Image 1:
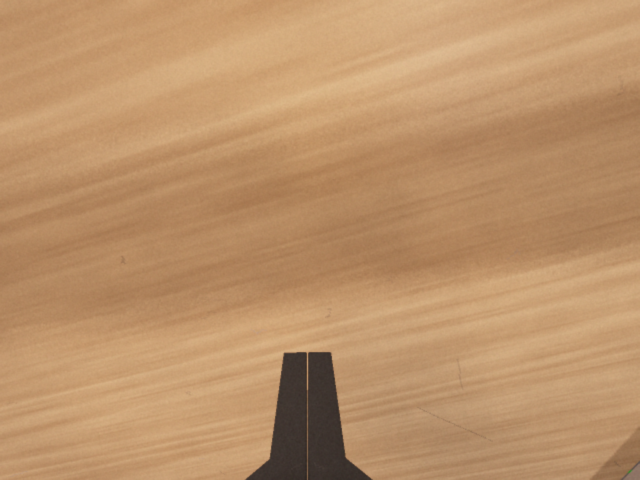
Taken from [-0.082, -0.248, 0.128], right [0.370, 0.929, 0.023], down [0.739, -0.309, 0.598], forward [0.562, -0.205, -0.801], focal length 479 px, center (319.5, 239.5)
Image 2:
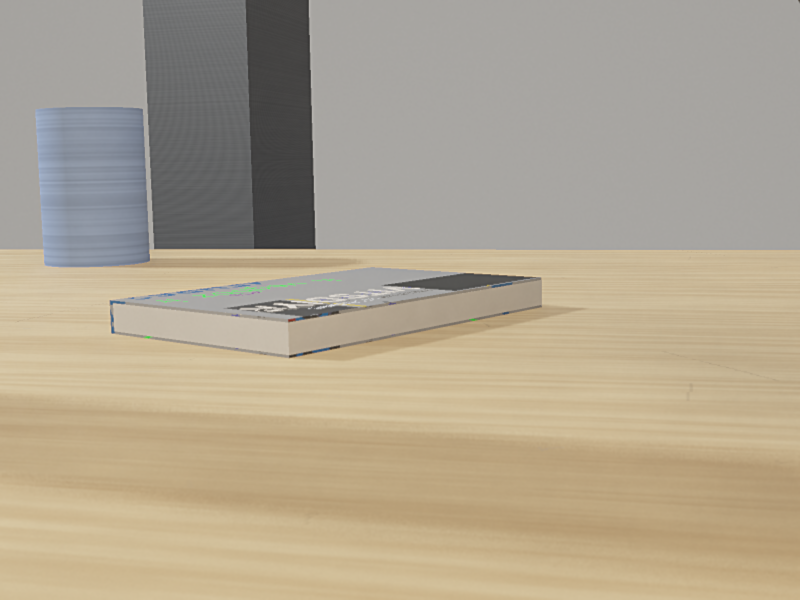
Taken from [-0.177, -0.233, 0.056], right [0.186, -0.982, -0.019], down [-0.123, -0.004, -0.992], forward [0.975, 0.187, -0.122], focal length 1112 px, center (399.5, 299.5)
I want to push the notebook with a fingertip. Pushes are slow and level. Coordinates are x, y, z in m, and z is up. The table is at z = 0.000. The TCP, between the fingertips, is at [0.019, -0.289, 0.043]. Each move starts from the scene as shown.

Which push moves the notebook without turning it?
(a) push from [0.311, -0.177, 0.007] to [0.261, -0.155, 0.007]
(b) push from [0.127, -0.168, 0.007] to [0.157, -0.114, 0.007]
(a)

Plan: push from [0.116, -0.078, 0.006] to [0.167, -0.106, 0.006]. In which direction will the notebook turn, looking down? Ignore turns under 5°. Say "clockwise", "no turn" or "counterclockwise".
no turn

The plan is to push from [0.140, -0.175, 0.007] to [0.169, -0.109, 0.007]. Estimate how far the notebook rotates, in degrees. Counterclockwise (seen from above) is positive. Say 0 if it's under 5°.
-28

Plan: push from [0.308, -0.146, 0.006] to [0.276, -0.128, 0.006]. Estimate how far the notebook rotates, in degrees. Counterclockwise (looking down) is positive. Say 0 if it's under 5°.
9
